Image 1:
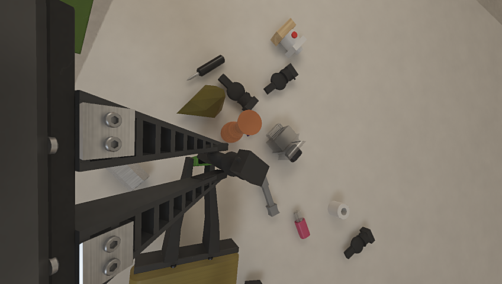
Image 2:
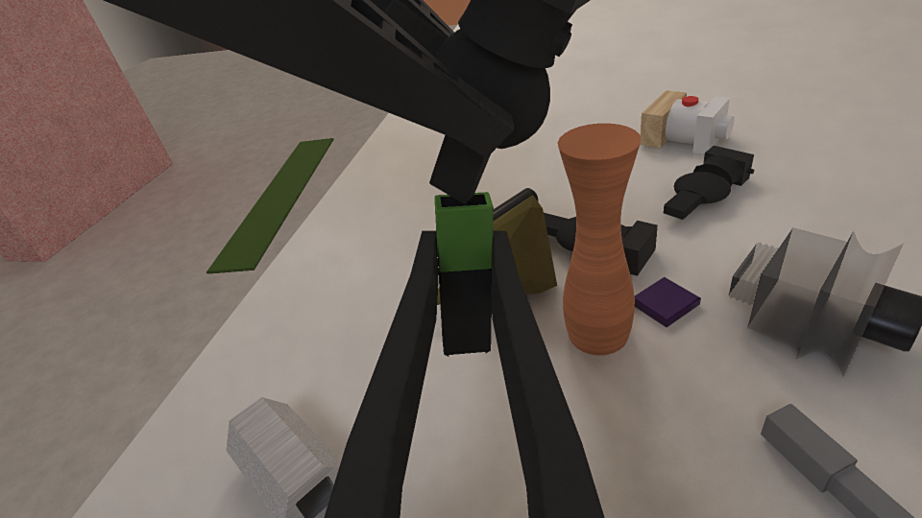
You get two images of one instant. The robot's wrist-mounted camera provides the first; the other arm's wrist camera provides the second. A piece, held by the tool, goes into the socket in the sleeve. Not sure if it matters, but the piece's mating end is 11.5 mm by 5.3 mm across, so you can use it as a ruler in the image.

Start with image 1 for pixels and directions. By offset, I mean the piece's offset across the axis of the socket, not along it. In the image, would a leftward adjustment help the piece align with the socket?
No
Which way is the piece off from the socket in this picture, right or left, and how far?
Left, 3.2 mm
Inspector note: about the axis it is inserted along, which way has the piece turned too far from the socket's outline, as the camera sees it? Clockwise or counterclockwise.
clockwise
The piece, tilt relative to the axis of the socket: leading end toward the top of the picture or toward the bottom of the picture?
up
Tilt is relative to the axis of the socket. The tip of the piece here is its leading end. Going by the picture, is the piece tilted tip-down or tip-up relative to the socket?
tip-up
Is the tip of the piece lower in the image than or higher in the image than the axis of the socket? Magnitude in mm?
2.2 mm higher
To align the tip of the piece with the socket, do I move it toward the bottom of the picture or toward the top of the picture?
down
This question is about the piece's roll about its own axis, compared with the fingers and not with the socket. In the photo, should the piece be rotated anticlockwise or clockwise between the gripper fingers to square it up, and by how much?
It should be rotated 31° anticlockwise between the fingers.
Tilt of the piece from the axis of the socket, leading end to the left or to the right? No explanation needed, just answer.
left
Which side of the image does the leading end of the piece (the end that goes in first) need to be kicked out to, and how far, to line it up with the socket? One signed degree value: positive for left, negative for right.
-18°
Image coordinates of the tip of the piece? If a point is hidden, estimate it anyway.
[202, 157]
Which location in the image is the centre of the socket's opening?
[205, 160]
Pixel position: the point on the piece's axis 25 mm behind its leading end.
[219, 161]
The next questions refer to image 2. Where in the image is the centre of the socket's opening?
[463, 200]
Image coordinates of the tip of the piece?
[451, 190]
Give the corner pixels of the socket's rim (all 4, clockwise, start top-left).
[440, 196], [484, 194], [487, 204], [441, 207]
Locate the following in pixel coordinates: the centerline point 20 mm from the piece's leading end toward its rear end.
[474, 127]
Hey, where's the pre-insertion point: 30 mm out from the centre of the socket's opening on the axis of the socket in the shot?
[461, 88]
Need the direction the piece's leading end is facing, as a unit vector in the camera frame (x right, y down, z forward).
[-0.30, 0.68, 0.67]
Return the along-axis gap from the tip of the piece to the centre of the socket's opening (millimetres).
2.1
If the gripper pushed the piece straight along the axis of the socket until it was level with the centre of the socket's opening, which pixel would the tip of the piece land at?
[451, 197]
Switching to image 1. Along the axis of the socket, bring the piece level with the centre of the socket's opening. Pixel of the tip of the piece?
[201, 157]
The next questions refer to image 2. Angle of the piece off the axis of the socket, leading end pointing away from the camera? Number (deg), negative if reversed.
10
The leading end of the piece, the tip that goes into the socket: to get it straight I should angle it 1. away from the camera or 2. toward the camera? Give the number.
2
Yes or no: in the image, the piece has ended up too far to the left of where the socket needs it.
Yes
